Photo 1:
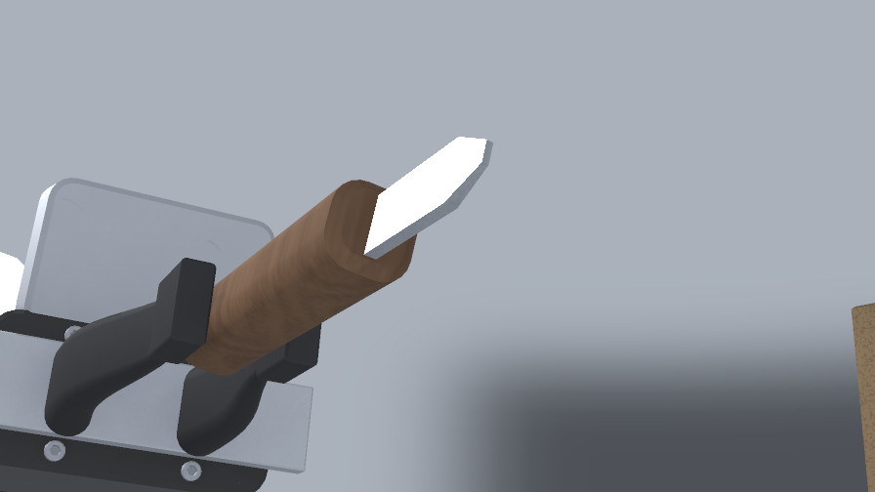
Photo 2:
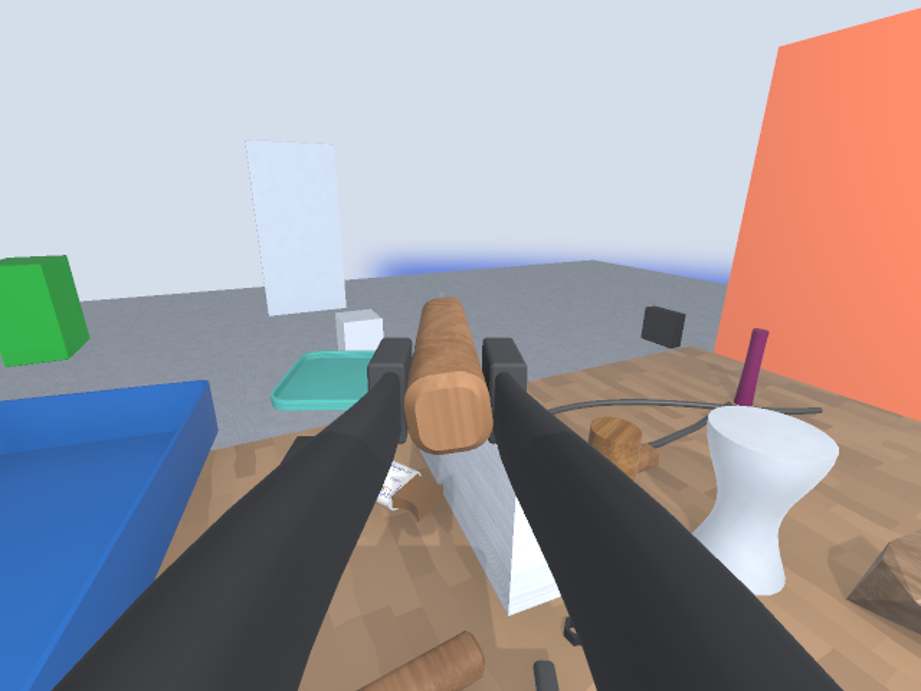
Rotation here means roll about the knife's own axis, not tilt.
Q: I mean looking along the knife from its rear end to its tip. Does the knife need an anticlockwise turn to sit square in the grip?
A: No

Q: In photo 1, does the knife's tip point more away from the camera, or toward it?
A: Toward
